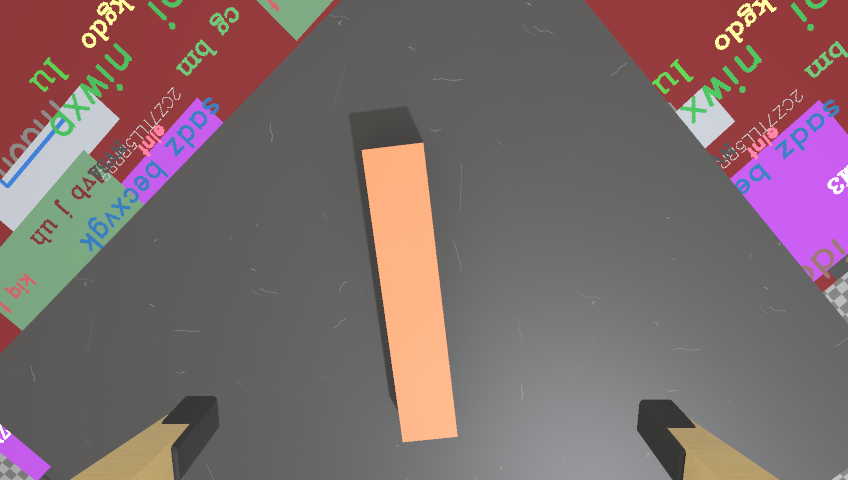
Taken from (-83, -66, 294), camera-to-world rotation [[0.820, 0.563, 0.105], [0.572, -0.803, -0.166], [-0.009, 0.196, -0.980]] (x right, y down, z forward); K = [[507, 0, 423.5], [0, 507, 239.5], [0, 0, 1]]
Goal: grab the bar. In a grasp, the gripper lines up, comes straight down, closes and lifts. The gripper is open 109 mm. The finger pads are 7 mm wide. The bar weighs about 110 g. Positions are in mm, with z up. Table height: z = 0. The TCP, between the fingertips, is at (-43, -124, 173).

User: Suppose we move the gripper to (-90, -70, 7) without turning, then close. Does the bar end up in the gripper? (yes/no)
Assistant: no

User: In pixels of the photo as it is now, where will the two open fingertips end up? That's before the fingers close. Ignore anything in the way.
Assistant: (316, 135) and (513, 135)

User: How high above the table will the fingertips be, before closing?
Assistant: 7 mm

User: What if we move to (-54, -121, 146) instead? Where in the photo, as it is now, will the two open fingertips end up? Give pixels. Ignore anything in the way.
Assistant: (228, 337) and (579, 339)

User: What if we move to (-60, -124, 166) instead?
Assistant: (176, 364) and (577, 367)
